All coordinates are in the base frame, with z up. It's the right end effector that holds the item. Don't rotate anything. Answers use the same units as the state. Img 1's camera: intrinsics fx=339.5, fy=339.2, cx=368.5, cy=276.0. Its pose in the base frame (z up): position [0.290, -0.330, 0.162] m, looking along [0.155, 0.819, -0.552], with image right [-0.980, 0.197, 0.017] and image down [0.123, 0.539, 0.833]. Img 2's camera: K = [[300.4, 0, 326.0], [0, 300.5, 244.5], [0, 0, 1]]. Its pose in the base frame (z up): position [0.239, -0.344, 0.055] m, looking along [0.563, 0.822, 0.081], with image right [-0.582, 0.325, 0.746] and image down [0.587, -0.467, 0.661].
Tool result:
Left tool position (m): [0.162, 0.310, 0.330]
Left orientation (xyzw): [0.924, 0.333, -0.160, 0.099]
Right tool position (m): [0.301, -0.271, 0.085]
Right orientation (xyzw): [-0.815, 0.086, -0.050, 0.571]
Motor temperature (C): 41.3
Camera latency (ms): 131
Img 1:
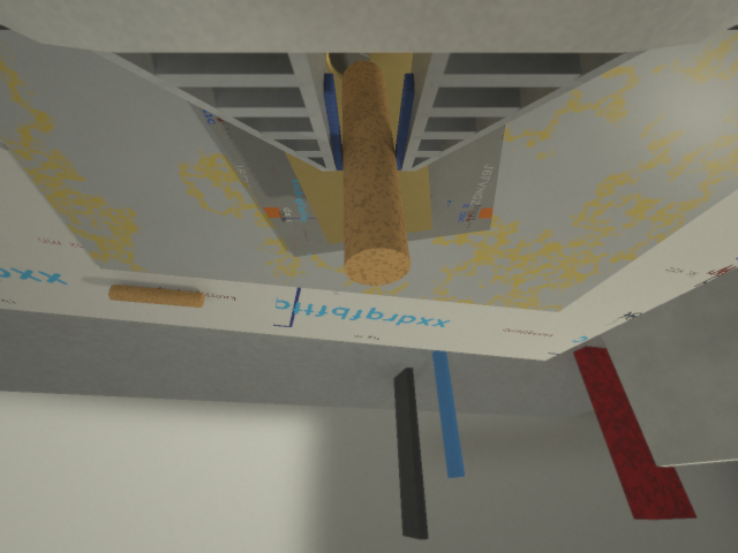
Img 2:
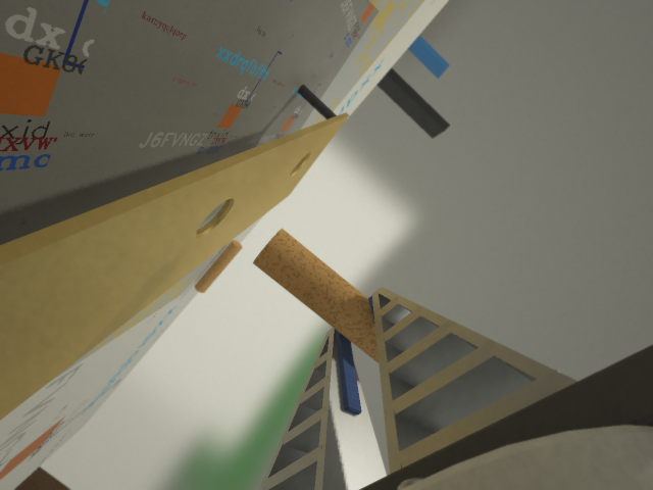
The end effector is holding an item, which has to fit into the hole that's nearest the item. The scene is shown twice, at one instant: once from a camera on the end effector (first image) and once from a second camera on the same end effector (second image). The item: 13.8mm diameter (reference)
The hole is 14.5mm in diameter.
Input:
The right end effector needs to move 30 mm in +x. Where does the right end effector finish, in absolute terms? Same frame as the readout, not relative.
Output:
[0.331, -0.271, 0.085]
